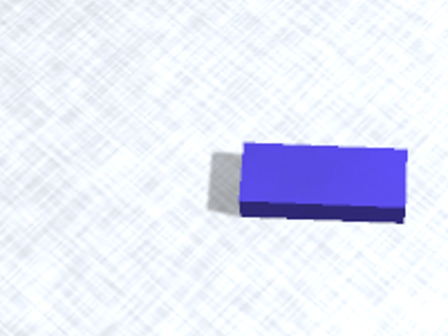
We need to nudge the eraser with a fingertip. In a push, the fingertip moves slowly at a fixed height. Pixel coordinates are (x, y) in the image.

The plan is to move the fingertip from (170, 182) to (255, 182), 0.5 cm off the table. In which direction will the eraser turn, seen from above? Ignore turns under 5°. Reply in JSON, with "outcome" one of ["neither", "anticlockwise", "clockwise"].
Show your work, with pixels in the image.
In the image, it goes mostly right.
The center of mass is at (323, 183).
The push's line passes through the center of mass.
Pushing right, through the center of mass, slides it with almost no turn.
Answer: {"outcome": "neither"}
